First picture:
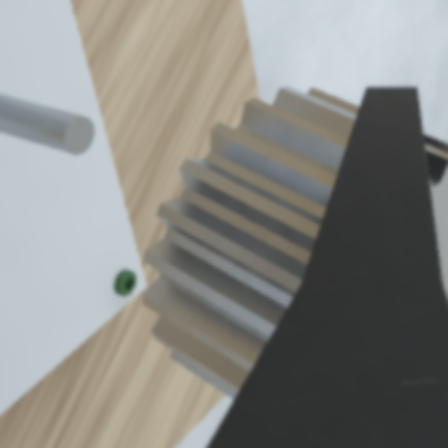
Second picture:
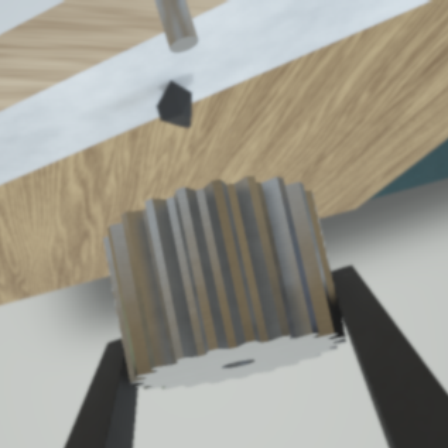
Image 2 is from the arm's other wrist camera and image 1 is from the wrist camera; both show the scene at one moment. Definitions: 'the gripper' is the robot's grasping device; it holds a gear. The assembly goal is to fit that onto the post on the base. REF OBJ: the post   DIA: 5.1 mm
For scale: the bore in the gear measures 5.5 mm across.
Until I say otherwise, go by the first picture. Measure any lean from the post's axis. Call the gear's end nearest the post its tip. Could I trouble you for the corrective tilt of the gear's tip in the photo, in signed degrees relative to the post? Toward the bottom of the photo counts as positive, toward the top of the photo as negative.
+8.2°
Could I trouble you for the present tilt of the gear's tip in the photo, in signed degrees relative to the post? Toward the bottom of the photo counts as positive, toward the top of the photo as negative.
-8.2°
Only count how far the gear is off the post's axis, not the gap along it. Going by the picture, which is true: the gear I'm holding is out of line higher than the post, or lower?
lower
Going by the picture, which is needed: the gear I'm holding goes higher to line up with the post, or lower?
higher
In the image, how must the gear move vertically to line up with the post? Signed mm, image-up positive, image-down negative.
+4.6 mm
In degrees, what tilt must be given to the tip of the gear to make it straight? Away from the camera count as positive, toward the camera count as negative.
-4.4°
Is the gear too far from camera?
Yes
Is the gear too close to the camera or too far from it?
Too far
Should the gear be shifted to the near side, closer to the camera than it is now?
Yes
